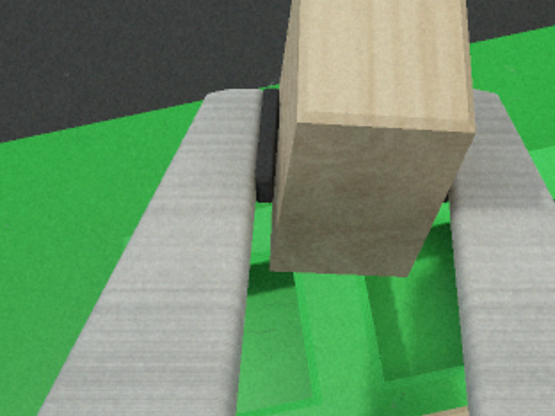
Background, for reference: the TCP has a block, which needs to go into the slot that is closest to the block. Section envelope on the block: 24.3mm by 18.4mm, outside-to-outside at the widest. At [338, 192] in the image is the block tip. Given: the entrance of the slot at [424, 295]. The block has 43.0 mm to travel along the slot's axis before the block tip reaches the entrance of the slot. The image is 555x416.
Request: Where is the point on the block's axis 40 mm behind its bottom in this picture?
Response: [382, 37]
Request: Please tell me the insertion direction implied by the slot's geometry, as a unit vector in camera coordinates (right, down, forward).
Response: [0.11, 0.52, 0.85]
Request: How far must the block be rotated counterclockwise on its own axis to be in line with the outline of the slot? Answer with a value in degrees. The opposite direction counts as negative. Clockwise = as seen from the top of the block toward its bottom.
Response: 10
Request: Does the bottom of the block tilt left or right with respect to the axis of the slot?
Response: Left
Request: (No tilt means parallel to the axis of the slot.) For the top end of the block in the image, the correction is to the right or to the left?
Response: left
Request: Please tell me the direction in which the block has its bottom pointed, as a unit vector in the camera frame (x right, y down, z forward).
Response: [-0.13, 0.56, 0.82]
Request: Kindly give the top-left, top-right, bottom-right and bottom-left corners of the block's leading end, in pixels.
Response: [281, 118], [395, 124], [399, 273], [275, 267]
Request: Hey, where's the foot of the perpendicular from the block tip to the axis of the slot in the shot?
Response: [408, 200]
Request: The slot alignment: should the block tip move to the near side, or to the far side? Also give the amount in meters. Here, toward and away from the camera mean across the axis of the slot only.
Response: Near side, 0.003 m
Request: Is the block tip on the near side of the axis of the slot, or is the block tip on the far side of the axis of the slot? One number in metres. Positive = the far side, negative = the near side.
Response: 0.003
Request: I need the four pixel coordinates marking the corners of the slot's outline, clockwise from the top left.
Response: [356, 239], [462, 217], [497, 356], [384, 380]
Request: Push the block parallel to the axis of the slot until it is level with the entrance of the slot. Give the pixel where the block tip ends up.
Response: [367, 289]
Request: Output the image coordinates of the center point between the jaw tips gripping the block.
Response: [352, 99]
